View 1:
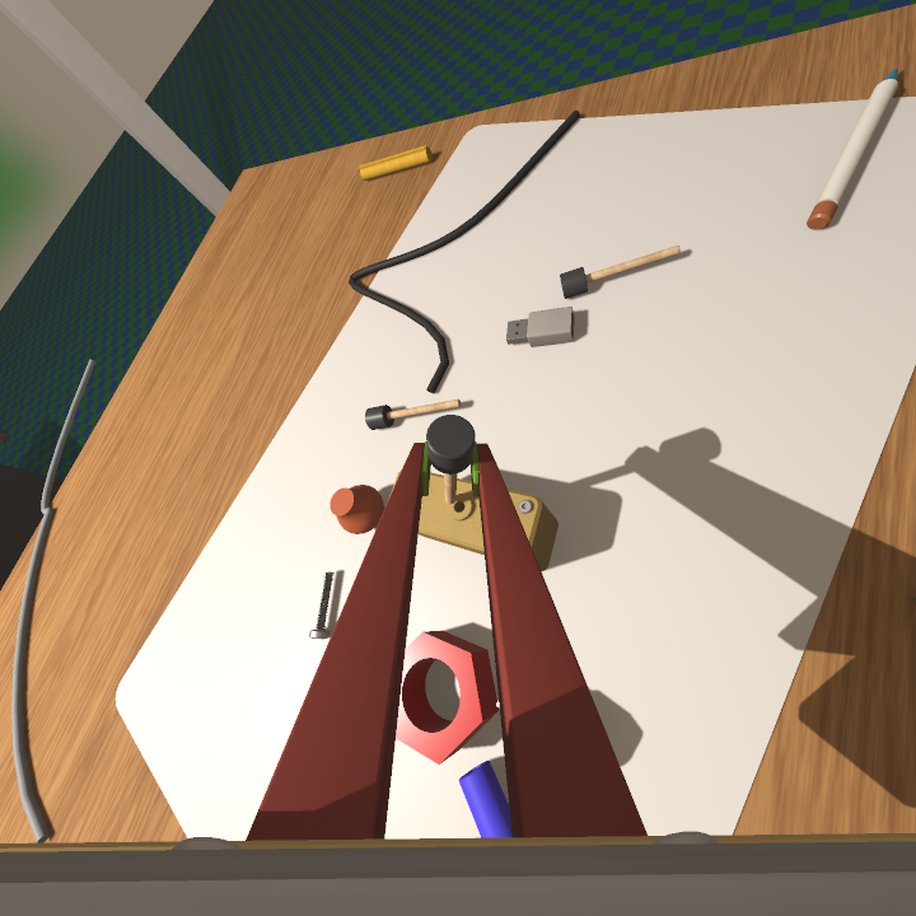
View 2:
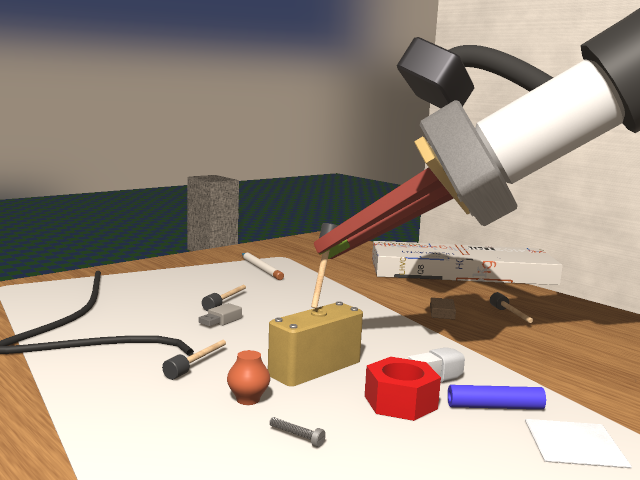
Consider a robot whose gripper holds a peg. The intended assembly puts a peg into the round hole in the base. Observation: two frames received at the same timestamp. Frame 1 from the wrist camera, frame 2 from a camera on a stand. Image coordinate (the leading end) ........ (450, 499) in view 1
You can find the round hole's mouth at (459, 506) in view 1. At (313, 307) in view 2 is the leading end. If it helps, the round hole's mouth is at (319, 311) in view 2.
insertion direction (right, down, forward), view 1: [0.38, 0.35, 0.86]
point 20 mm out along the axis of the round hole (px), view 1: (437, 492)
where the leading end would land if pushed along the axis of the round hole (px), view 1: (453, 501)
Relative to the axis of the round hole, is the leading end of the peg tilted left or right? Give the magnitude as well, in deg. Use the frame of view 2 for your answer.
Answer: left, 9.4 degrees
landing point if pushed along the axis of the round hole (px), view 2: (313, 311)
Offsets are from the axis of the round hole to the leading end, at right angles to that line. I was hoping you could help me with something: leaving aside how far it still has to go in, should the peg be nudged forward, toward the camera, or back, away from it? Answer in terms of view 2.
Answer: back
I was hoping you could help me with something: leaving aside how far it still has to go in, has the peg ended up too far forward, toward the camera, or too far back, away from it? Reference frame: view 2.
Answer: forward
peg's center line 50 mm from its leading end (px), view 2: (329, 233)
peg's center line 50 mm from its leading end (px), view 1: (450, 444)
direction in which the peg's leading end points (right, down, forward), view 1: [-0.02, 0.39, 0.92]
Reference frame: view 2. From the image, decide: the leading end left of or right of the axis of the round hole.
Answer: left
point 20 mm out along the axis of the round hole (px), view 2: (320, 282)
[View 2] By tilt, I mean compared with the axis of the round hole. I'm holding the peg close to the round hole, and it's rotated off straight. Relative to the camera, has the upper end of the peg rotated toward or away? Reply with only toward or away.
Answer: away
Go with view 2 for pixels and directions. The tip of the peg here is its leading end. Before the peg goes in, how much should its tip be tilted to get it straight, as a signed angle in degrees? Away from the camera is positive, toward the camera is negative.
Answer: +21.8°
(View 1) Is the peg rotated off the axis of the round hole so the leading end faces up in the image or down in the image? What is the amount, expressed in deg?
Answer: down, 1.1 degrees
